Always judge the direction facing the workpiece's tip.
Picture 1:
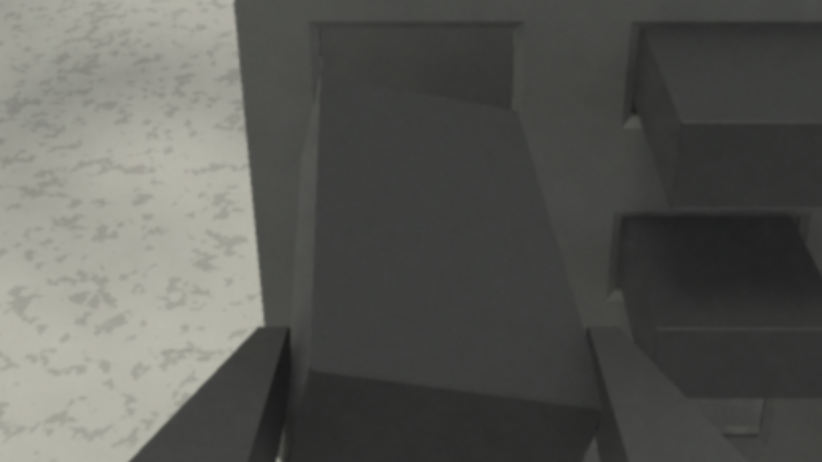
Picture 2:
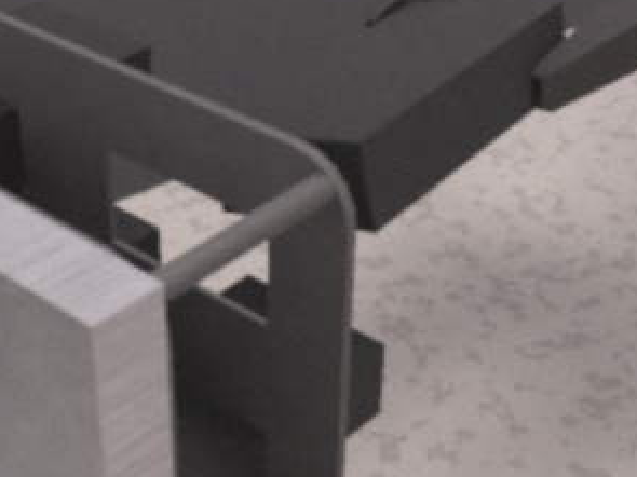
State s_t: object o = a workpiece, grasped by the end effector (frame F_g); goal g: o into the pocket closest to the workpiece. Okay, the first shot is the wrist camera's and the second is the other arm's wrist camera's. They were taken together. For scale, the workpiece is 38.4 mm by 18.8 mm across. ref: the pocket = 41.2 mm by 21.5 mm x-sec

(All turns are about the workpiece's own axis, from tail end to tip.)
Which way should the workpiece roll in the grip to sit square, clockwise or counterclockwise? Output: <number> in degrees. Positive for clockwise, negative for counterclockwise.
+14
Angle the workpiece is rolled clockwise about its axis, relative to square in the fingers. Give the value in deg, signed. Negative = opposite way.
-14
